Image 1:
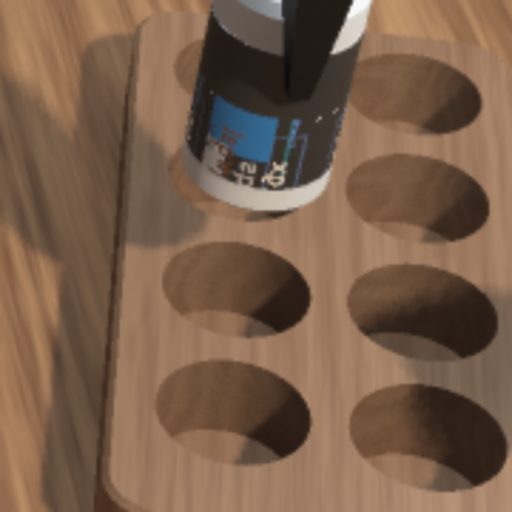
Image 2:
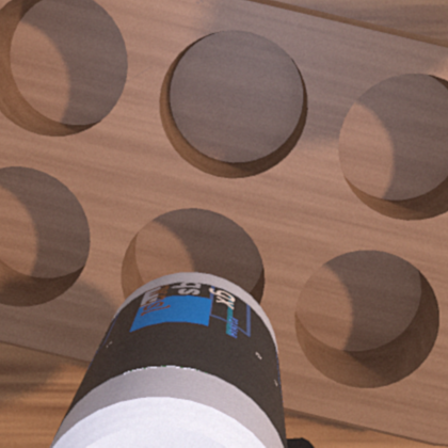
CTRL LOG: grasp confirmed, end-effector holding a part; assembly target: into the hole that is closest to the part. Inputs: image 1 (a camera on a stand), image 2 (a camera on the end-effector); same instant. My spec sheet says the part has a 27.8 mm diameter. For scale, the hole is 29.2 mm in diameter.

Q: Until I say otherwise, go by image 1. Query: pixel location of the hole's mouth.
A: [236, 288]
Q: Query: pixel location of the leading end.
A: [253, 172]
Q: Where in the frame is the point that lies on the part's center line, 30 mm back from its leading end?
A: [280, 46]
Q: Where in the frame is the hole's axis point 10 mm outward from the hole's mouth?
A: [243, 249]
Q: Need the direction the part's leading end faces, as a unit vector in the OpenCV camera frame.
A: [-0.04, 0.77, 0.64]
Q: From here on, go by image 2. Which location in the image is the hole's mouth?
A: [192, 278]
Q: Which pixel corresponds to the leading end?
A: [191, 352]
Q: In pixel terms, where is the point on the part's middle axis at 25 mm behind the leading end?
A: [177, 427]
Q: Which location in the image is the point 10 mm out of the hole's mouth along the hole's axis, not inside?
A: [188, 295]
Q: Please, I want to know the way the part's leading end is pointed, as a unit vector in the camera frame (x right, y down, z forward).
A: [0.02, -0.11, 0.99]
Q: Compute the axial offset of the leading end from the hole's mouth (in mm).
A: 31.5 mm
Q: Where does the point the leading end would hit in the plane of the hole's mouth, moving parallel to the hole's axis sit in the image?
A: [205, 287]
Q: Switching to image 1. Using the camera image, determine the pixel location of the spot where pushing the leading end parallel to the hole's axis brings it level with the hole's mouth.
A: [230, 297]
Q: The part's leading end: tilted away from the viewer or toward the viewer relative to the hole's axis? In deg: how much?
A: Away, 1°
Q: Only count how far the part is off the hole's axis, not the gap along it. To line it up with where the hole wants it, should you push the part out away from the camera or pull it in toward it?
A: Push out
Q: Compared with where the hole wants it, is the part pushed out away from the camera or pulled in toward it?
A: Pulled in
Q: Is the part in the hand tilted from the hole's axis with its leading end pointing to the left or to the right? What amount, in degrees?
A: Left, 1°
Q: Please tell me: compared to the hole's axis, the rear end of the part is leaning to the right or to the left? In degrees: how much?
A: Right, 1°
